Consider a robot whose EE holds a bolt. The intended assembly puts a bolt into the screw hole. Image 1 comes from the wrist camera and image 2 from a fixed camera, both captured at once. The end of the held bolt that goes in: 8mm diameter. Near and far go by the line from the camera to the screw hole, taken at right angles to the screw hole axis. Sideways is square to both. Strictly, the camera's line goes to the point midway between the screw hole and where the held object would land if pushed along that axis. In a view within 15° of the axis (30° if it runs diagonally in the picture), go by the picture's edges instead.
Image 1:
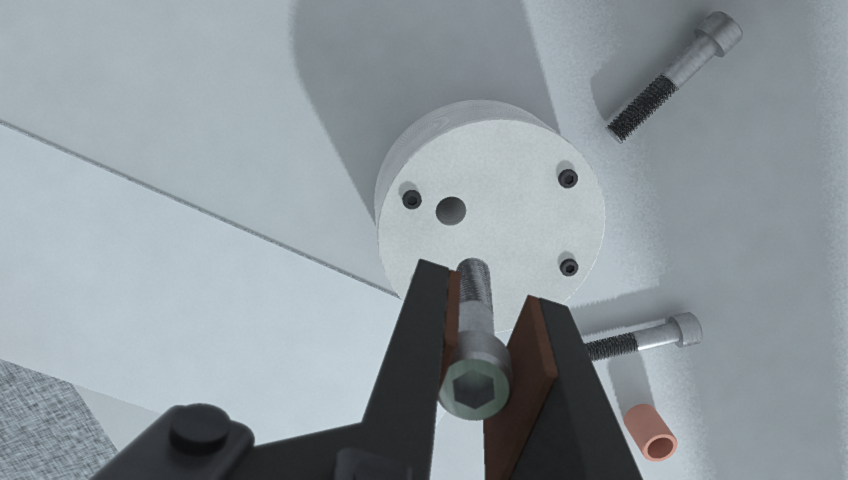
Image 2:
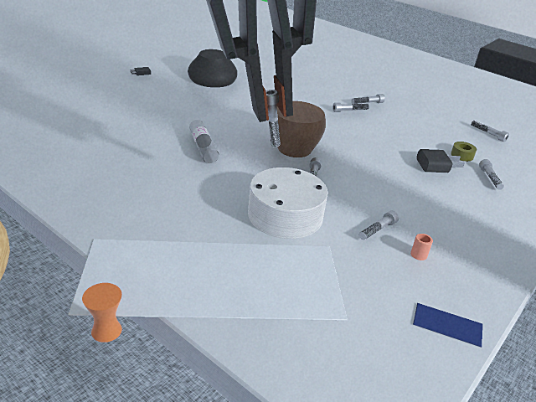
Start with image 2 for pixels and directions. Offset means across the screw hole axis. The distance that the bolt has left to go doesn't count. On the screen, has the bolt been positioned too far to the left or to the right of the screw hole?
It has been positioned too far to the left.
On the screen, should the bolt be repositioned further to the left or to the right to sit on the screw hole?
It should be repositioned further to the right.
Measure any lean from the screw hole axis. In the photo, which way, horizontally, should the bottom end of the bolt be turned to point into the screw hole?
Left
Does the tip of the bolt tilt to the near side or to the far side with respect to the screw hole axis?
far side
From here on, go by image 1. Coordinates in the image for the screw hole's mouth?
(450, 211)
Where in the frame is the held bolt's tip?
(472, 273)
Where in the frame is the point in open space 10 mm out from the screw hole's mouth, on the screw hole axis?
(456, 223)
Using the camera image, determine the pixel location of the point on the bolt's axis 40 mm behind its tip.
(473, 362)
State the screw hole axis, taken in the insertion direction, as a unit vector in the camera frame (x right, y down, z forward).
[-0.10, -0.38, 0.92]
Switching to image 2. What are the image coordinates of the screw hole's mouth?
(272, 186)
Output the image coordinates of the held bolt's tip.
(275, 144)
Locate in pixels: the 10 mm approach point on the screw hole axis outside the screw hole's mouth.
(273, 177)
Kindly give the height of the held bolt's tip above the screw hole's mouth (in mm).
42.4 mm
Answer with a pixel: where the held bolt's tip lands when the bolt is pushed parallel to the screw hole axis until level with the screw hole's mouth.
(271, 186)
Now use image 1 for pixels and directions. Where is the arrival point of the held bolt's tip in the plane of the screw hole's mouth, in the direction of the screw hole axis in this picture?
(447, 210)
